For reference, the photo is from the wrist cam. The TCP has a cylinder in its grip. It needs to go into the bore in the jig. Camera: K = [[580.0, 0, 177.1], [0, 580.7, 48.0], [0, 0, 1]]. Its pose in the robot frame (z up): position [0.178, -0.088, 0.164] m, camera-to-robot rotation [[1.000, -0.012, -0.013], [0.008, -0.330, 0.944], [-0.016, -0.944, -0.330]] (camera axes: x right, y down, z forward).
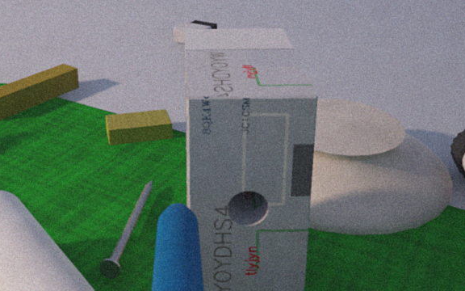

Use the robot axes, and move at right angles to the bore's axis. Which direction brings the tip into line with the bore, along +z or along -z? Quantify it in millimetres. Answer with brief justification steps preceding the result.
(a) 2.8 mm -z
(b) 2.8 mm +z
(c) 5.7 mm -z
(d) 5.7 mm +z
Move right ≈ 21.5 mm, along [1.00, 0.00, 0.08]
Move farther from the camera ≈ 4.5 mm, along [0.08, 0.00, -1.00]
z: 21.5 × 0.08 + 4.5 × -1.0 = -2.8 mm
Final answer: a
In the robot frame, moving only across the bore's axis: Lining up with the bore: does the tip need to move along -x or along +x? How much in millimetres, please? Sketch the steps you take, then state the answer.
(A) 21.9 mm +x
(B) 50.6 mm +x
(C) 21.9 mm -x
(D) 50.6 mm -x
Move right ≈ 21.5 mm, along [1.00, 0.00, 0.08]
Move farther from the camera ≈ 4.5 mm, along [0.08, 0.00, -1.00]
x: 21.5 × 1.0 + 4.5 × 0.08 = 21.9 mm
Final answer: A
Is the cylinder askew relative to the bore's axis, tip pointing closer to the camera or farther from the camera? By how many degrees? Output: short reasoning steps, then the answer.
If it were straight, the cylinder would be seen about 35° from end-on
It's seen about 21° from end-on
Its tail end leans 35 - 21 = 14° closer to the camera, so its tip points farther from the camera
Final answer: farther, 14 degrees
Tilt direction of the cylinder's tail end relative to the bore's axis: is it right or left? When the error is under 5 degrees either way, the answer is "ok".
ok
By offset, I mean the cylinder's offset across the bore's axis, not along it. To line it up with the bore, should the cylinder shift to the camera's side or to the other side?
the other side
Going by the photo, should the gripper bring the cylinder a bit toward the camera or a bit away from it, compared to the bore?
A bit away from the camera, 4.5 mm.
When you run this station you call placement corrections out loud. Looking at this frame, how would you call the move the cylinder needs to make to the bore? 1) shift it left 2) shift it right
2
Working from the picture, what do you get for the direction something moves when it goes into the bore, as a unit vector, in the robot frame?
[0.00, 1.00, 0.00]
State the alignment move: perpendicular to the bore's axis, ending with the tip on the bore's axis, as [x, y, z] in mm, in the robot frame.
[21.8, 0.0, -2.8]
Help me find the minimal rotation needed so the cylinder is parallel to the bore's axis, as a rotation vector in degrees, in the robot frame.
[14, 0, -1]
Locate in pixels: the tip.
[177, 216]
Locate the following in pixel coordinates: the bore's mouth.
[248, 208]
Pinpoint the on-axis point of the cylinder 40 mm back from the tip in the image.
[177, 282]
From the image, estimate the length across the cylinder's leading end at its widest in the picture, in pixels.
27 px
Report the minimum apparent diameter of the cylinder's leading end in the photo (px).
26 px
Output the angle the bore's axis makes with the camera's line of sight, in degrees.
35 degrees
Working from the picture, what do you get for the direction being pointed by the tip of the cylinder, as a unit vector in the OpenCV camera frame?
[0.00, -0.09, 1.00]
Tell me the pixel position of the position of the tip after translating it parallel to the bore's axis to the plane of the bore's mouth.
[178, 201]
